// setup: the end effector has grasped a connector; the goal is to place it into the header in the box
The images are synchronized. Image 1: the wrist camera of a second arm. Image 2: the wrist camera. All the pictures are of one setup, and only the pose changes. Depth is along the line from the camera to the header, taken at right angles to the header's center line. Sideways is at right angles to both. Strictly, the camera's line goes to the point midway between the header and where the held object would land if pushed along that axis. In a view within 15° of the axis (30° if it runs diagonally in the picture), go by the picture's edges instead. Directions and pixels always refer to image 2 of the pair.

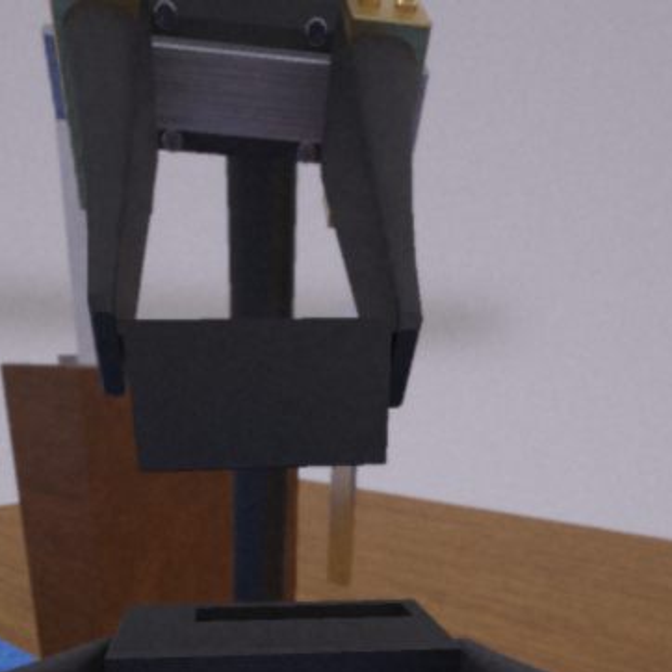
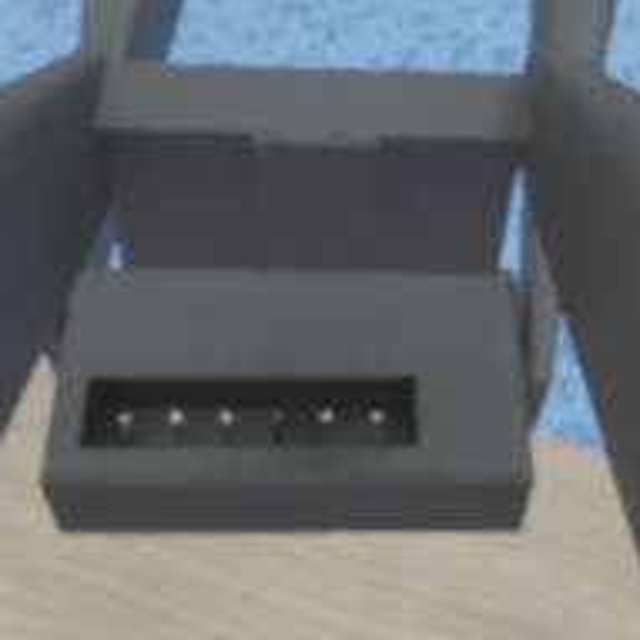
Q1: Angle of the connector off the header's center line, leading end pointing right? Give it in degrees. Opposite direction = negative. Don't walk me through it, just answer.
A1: -2
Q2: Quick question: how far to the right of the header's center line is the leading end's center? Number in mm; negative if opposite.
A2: +8
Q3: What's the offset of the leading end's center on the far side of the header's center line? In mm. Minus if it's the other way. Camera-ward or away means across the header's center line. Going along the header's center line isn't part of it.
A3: +5
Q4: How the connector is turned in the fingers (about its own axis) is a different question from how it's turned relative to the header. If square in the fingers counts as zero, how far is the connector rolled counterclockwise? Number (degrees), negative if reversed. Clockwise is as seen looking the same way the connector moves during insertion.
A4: 0
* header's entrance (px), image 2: (250, 411)

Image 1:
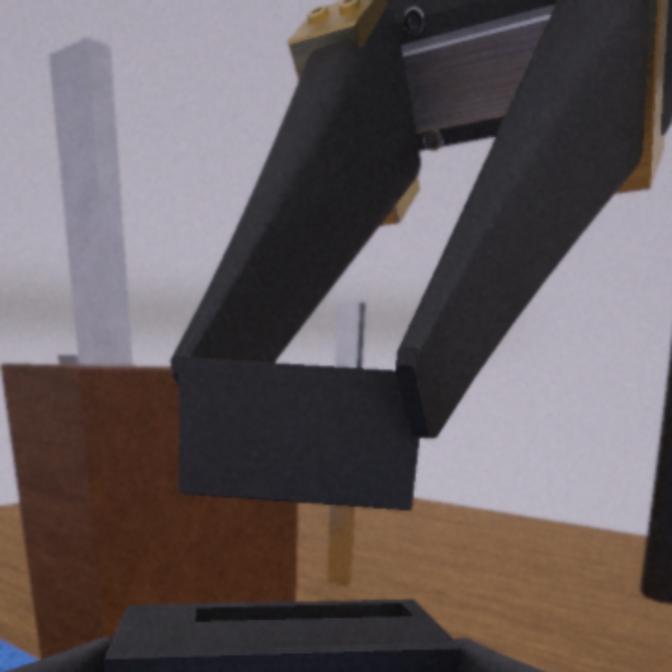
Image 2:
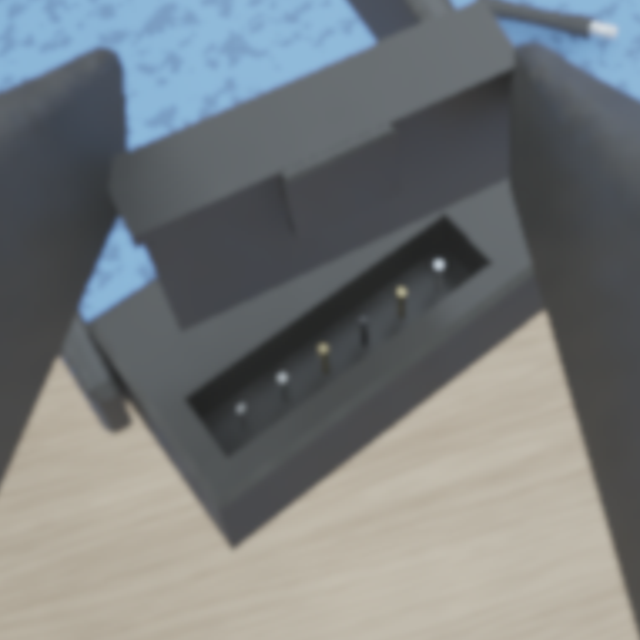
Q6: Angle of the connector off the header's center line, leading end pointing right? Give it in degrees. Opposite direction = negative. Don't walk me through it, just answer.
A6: +3
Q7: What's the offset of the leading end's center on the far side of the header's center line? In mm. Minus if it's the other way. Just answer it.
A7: +3
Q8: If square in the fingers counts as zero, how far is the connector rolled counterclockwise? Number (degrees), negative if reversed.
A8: +25
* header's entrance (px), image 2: (343, 328)

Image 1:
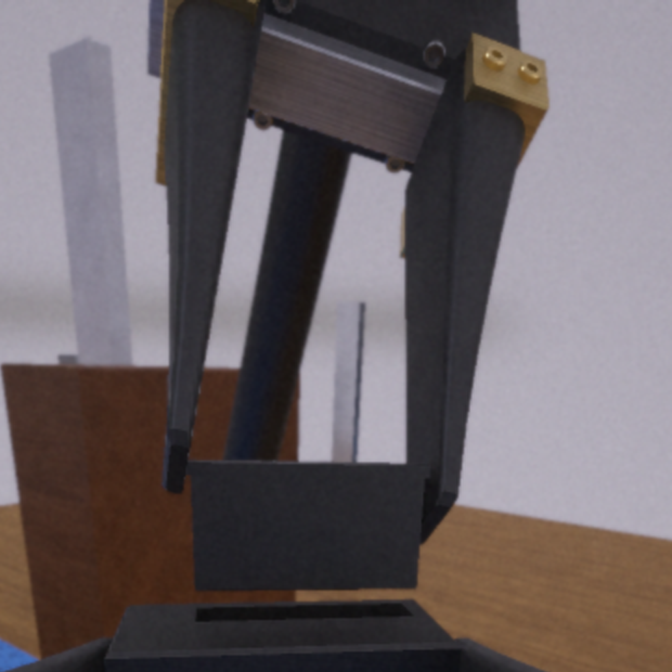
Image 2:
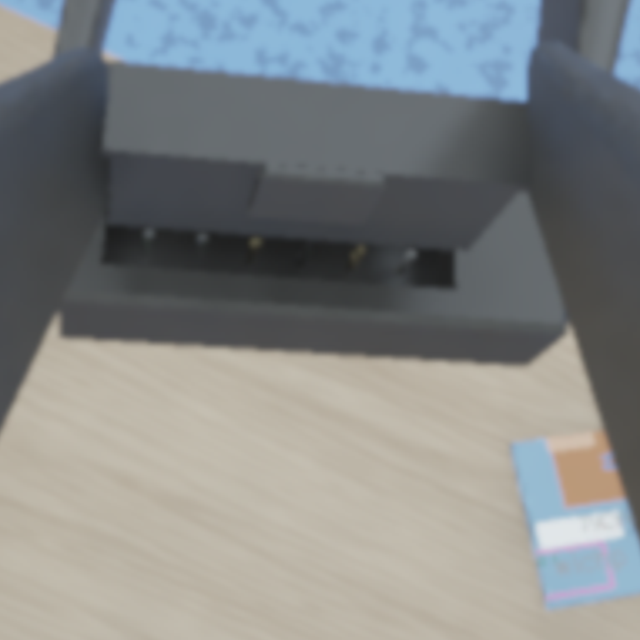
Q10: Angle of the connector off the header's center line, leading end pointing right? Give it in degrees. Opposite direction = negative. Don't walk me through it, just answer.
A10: 0
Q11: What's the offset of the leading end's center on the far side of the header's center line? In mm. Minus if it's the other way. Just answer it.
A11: +2
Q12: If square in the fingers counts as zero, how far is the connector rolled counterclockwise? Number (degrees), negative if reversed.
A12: -1
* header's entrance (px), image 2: (284, 238)

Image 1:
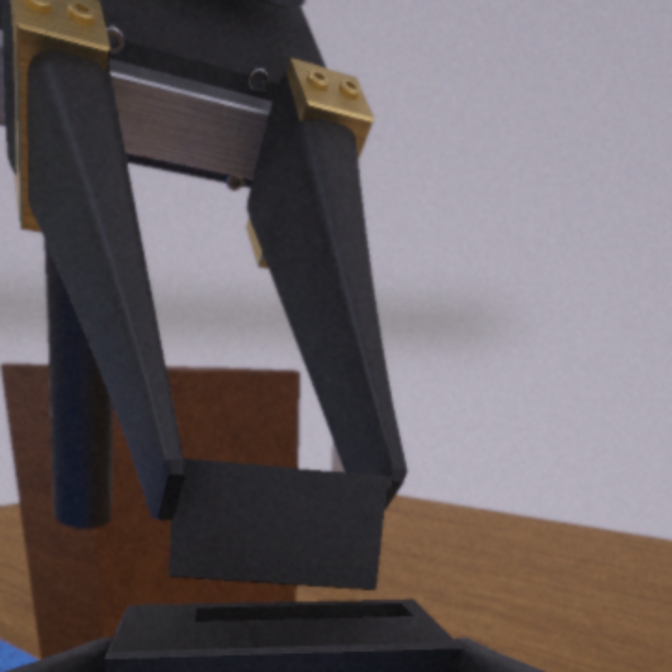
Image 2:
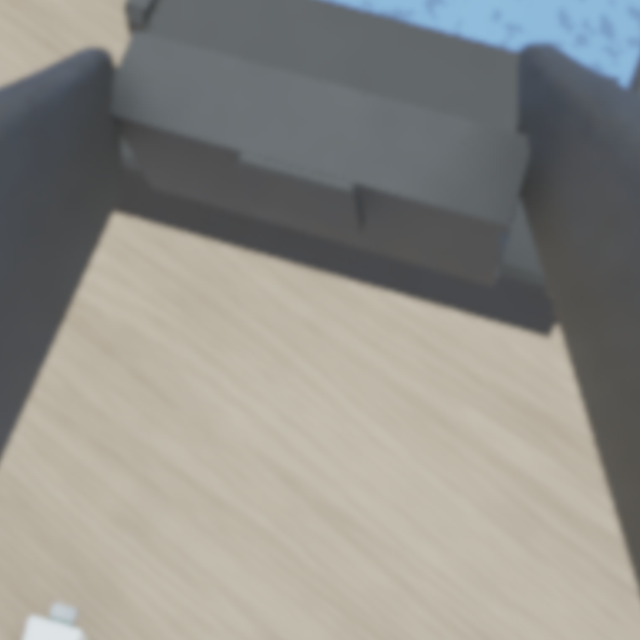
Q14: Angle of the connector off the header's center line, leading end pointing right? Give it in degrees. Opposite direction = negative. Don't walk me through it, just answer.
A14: +6
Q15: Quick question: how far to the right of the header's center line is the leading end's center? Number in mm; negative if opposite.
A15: +3
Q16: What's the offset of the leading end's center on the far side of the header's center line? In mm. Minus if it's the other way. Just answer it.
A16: -9
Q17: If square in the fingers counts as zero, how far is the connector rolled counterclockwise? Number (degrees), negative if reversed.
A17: -18
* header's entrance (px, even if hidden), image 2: (308, 144)
